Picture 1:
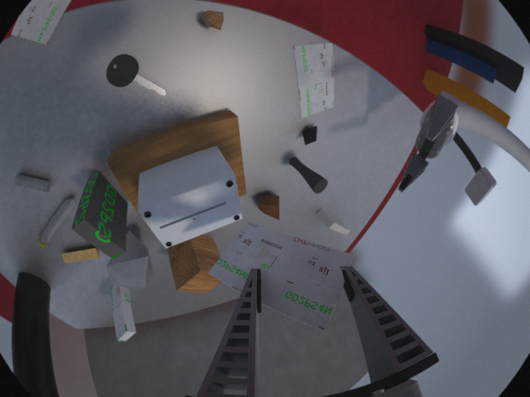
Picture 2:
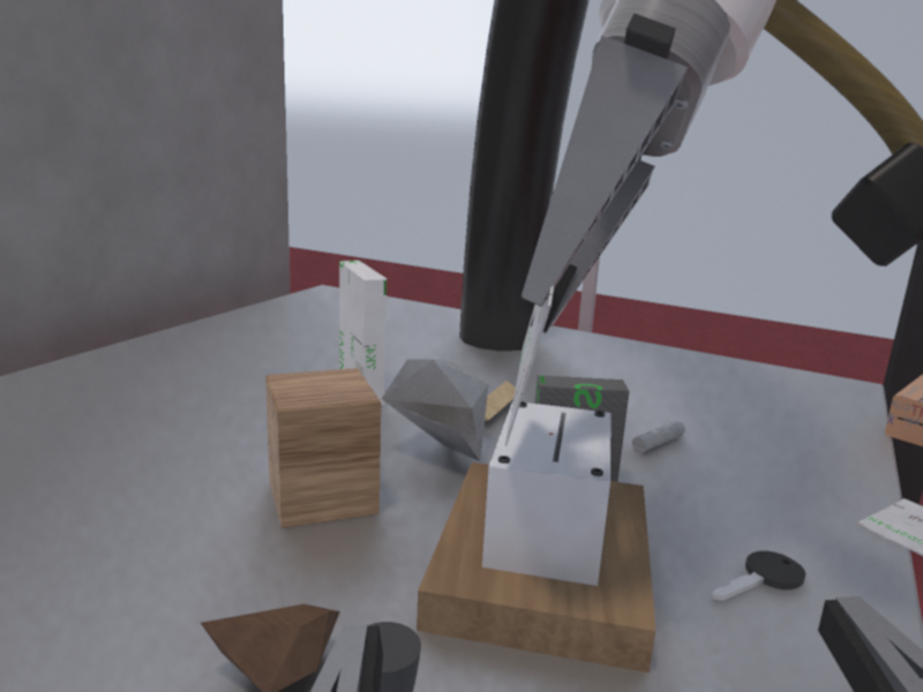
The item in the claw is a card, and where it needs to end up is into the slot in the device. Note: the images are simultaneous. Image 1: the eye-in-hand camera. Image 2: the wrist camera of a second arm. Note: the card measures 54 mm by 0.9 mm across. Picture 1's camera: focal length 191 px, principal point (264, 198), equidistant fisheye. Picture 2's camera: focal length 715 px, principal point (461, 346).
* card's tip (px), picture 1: (229, 245)
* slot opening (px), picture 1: (192, 215)
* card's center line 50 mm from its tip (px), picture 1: (288, 271)
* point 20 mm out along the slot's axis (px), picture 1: (198, 235)
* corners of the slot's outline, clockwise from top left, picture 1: (159, 227), (226, 201), (226, 203), (160, 228)
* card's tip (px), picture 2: (515, 393)
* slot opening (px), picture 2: (559, 435)
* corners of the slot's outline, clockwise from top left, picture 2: (561, 412), (566, 412), (558, 462), (552, 461)
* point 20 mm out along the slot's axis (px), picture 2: (563, 394)
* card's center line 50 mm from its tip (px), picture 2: (538, 317)
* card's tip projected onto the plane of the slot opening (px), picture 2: (511, 446)
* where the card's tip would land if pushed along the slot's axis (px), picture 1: (219, 222)
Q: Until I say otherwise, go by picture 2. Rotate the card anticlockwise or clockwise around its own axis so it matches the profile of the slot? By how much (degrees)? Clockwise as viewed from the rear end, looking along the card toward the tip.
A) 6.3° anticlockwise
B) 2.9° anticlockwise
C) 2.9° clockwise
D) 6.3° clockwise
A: C
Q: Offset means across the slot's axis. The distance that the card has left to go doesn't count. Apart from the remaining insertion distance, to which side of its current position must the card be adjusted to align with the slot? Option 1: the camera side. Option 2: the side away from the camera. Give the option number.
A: 2
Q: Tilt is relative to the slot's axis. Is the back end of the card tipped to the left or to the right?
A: right
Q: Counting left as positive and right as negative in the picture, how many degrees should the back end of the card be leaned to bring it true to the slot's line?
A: 8.3°
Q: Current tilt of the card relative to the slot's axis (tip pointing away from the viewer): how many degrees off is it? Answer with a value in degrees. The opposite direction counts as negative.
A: 32.8
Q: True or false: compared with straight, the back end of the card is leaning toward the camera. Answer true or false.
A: true
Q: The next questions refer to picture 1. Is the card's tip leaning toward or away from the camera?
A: It's leaning away from the camera.
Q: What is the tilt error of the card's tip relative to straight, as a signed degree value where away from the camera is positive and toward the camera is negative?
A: +12.7°
